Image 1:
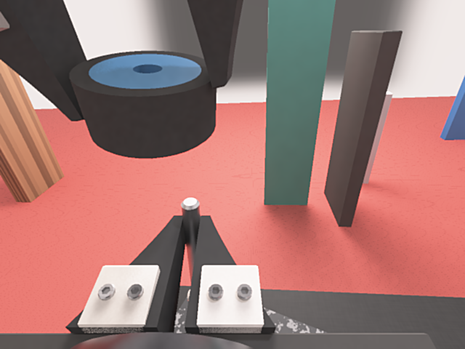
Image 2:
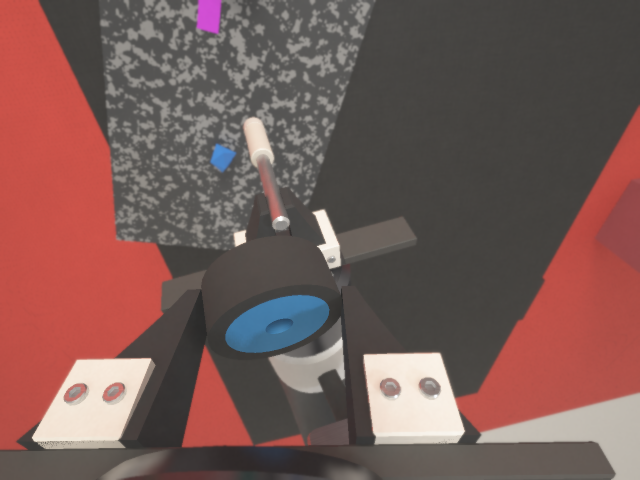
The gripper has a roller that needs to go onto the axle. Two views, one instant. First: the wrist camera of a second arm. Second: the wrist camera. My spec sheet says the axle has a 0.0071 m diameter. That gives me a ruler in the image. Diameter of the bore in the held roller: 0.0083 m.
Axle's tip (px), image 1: [190, 201]
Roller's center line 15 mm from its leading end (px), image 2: [276, 317]
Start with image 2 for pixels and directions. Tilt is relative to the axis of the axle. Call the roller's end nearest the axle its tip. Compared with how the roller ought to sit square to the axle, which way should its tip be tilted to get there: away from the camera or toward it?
Away from the camera
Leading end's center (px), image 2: [265, 276]
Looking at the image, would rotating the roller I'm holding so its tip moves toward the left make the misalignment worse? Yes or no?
Yes
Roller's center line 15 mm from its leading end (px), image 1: [149, 79]
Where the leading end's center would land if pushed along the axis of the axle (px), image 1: [167, 195]
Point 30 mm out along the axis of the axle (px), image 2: [296, 279]
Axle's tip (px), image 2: [281, 225]
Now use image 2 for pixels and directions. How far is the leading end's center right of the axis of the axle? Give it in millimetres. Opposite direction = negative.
-10
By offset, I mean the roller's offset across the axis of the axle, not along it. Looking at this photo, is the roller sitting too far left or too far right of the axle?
It's sitting too far left.
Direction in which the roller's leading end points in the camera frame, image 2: [-0.31, -0.72, 0.62]
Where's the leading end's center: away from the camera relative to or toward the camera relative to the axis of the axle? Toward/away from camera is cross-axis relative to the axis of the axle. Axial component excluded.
Toward
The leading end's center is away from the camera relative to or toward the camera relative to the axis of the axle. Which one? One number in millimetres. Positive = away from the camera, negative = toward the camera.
-4
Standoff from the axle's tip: 29 mm
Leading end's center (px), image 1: [156, 124]
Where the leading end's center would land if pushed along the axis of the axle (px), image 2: [255, 223]
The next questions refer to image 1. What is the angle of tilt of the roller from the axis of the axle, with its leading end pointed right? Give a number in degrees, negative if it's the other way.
-1
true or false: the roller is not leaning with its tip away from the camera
false
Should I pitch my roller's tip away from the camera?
No.
